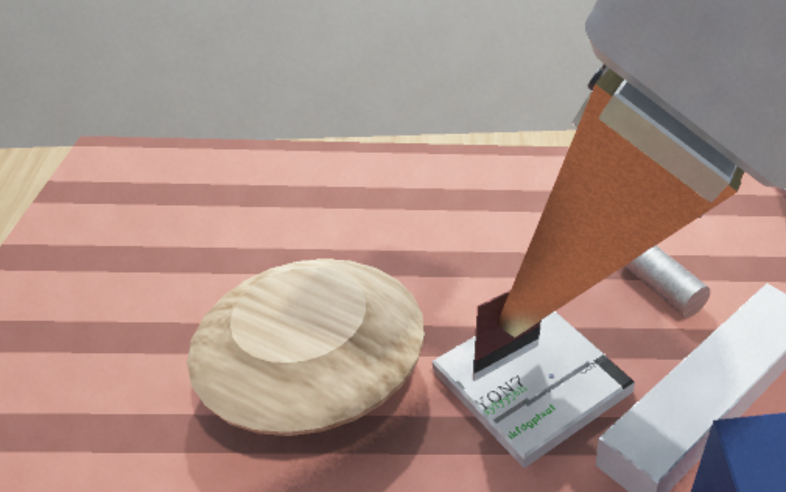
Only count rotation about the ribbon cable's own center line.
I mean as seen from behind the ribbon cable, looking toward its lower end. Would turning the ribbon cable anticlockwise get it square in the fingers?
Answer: Yes
